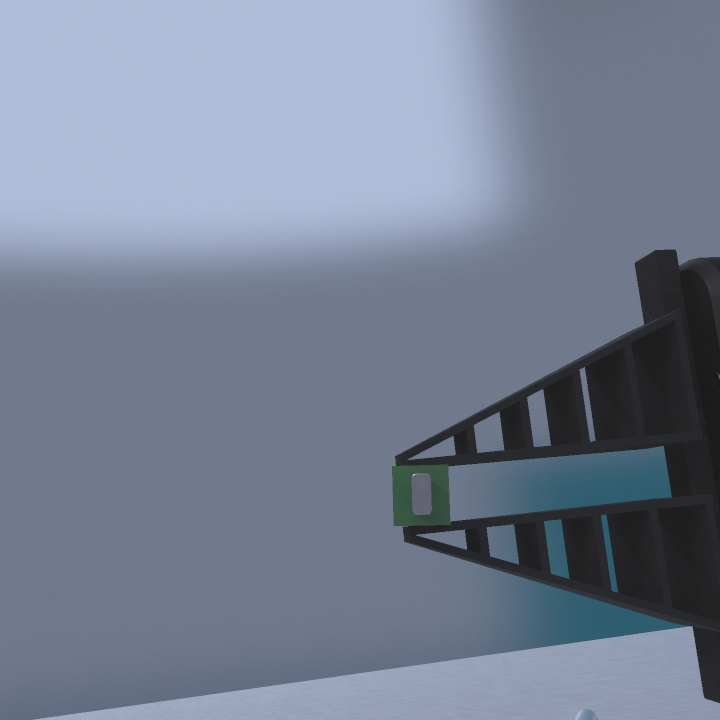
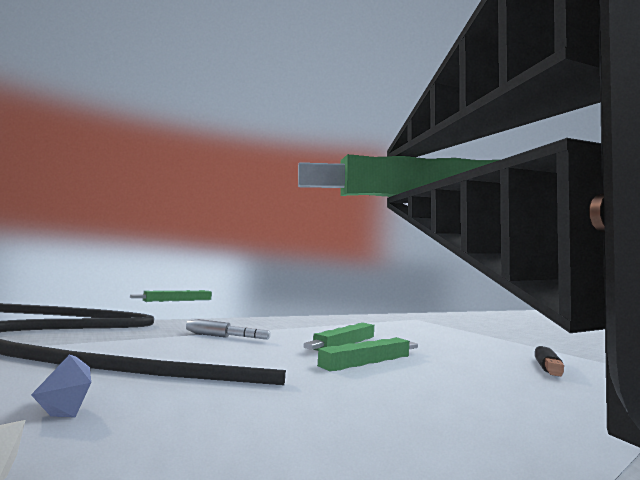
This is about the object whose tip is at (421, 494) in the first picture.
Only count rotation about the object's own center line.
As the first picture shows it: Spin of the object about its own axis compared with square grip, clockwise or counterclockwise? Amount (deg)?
5° clockwise
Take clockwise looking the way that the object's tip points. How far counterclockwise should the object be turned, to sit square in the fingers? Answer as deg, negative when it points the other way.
-5
